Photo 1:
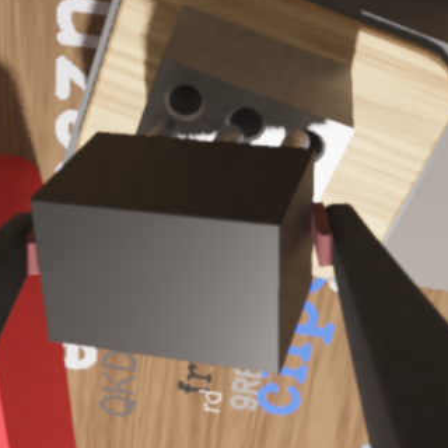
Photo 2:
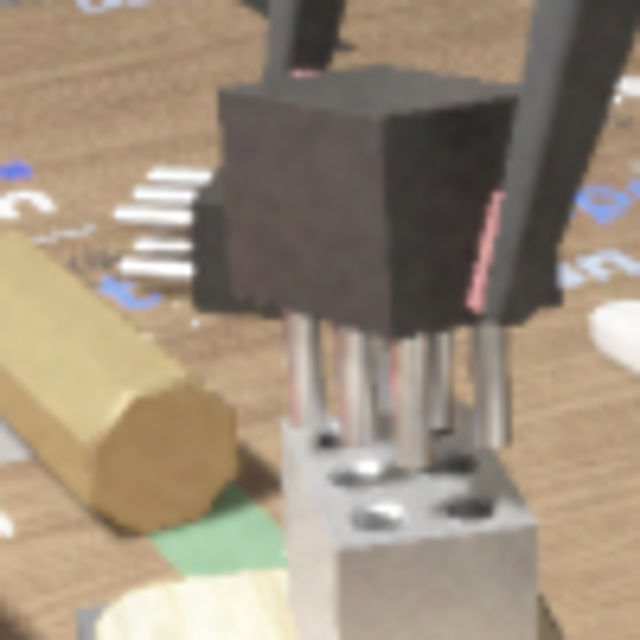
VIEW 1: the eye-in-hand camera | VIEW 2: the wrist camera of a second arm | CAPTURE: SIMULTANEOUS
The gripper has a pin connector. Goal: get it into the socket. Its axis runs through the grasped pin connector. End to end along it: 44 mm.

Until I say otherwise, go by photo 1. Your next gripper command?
Swing the pin connector's tail end 9.9 deg right and 2.5 deg away from the camera, pivoting on its leading end. Twist it 22.2 deg clockwise, as seen from its tail end. Then guide it straight in.
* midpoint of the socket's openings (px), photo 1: [234, 151]
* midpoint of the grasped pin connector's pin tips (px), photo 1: [231, 166]
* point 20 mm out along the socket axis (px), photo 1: [224, 205]
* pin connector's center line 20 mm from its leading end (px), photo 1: [201, 214]
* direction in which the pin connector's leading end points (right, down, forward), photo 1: [0.28, -0.46, 0.84]
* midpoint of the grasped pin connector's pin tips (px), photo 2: [399, 434]
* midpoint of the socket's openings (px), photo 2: [403, 470]
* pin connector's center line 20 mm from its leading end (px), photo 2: [391, 280]
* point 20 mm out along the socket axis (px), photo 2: [399, 326]
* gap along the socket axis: 5.2 mm
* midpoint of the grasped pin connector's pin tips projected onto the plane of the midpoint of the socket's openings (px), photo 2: [400, 470]
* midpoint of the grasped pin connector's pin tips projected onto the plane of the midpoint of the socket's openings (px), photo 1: [234, 153]
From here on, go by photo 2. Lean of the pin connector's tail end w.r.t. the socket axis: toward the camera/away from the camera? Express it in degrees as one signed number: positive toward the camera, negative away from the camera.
-10.1
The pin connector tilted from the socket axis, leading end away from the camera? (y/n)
no
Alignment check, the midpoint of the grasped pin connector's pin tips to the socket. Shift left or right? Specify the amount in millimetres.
0.4 mm right
